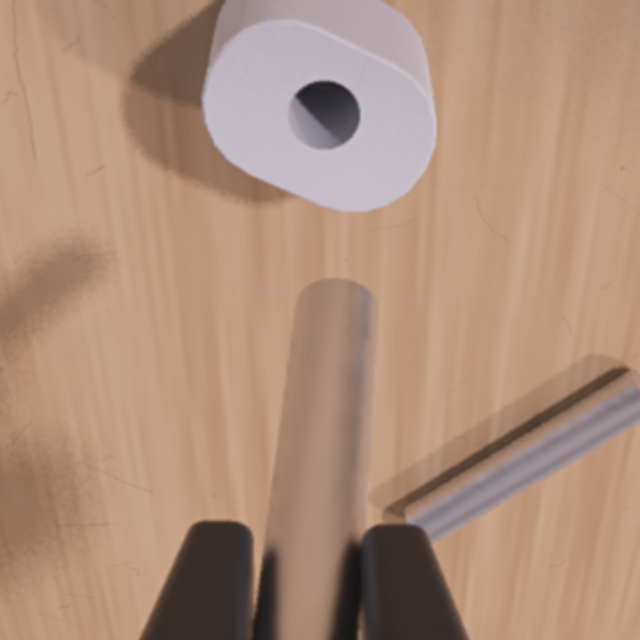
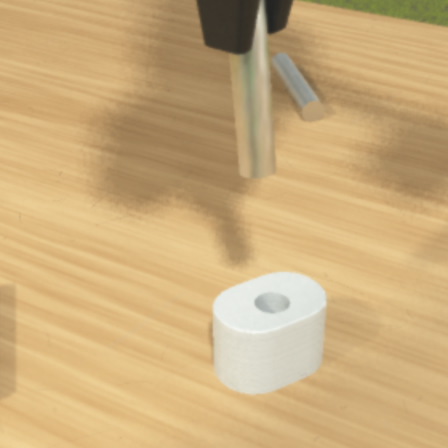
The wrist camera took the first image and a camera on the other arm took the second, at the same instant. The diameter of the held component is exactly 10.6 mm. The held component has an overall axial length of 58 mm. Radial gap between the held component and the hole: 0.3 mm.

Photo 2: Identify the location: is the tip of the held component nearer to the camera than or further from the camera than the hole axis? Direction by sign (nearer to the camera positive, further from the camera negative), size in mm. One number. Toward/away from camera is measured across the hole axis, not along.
-1
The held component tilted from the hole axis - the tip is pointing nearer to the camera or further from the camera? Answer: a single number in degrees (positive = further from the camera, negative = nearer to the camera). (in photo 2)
-7
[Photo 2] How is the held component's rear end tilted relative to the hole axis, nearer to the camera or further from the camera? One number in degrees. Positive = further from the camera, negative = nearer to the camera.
7
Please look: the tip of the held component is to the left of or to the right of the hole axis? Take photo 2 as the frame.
Left
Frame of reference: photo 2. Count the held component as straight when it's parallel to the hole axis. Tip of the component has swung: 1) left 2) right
2
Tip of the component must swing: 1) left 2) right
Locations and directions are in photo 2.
1
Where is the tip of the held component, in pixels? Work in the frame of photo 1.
(336,310)
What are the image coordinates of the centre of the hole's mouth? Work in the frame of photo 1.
(324,115)
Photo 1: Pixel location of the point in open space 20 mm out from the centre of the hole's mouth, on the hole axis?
(323,177)
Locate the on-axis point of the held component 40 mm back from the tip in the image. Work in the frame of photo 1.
(311,570)
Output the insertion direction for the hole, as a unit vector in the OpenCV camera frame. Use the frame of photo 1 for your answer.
[0.01, -0.67, 0.74]
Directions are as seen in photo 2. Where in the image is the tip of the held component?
(258,171)
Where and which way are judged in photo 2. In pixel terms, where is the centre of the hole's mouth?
(272,302)
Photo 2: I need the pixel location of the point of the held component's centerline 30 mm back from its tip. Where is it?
(250,68)
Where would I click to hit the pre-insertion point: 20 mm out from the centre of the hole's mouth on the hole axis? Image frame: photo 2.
(273,248)
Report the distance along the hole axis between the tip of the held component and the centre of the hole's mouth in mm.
46 mm
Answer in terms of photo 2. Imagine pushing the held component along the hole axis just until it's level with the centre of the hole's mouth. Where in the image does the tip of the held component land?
(255,300)
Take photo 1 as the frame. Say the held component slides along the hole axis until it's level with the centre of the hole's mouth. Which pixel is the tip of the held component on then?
(336,146)
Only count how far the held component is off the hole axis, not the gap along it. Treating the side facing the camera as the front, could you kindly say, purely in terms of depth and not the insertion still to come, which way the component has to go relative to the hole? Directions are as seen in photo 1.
Toward the front
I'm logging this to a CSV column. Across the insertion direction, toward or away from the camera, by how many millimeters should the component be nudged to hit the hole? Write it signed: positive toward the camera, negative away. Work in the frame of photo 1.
5
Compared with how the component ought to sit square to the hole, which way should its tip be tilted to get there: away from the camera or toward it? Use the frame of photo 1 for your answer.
Away from the camera
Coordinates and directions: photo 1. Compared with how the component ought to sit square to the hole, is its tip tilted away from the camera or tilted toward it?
Toward it
